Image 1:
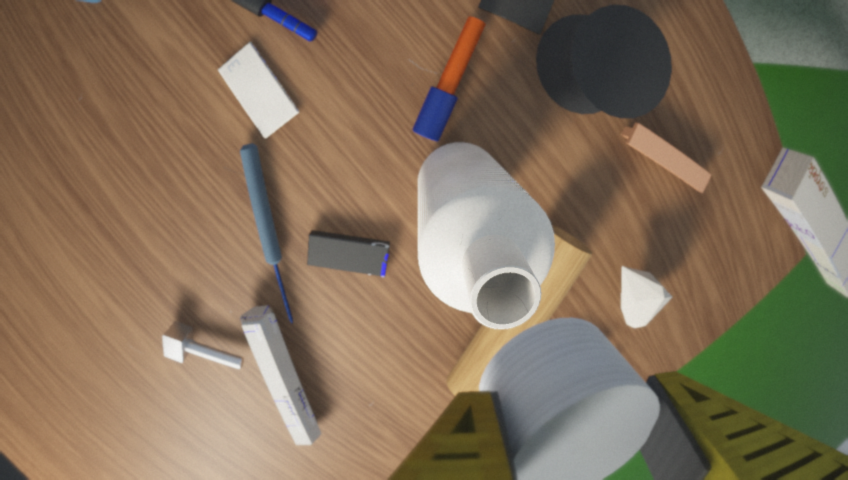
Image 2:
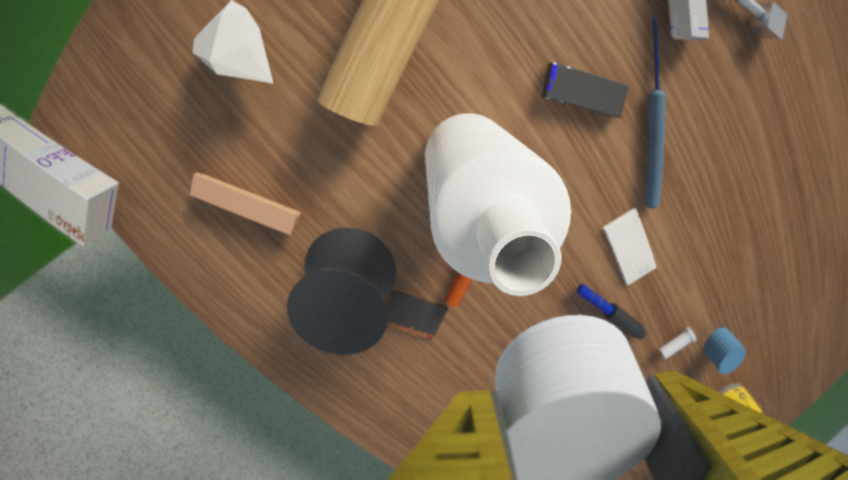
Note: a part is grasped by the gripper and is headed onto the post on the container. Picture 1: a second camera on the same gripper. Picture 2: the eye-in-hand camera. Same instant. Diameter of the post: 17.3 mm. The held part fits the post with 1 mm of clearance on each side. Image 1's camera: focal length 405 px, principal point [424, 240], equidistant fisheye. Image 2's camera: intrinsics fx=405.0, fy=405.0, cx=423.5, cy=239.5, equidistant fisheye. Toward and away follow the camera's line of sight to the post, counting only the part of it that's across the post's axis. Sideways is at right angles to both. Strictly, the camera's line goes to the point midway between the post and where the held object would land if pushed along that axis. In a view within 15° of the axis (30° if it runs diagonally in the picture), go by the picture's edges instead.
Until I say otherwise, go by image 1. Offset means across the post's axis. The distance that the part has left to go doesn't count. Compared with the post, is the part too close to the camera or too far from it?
Too close
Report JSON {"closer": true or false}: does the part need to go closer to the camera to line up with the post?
{"closer": false}
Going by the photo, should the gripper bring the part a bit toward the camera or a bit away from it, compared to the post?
A bit away from the camera, 3.2 mm.
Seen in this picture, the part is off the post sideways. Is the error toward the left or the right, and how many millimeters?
Toward the right, 1.7 mm
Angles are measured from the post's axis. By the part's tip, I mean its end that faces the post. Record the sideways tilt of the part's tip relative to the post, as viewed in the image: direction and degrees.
Left, 7°
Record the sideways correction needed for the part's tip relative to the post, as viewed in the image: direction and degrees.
Right, 7°
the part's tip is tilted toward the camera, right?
yes
